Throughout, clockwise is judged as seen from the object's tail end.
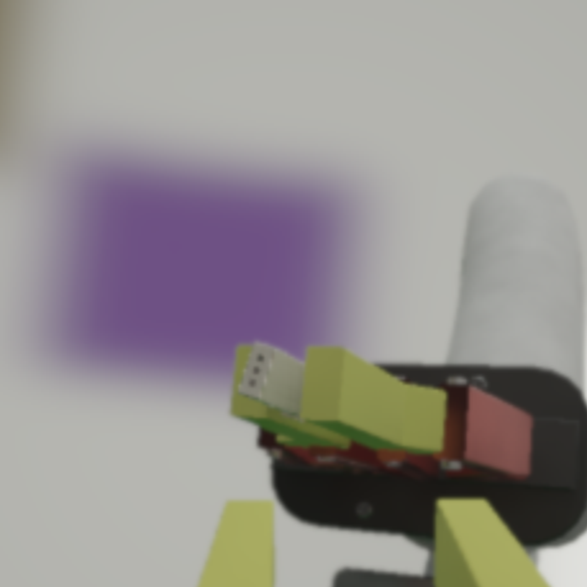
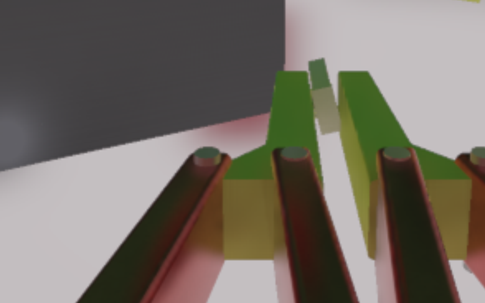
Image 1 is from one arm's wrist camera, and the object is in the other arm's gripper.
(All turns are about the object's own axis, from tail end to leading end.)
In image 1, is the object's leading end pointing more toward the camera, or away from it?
Toward

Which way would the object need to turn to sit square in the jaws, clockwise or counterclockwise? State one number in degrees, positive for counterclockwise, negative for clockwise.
-13.6

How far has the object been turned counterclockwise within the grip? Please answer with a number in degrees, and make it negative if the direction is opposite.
+13.6
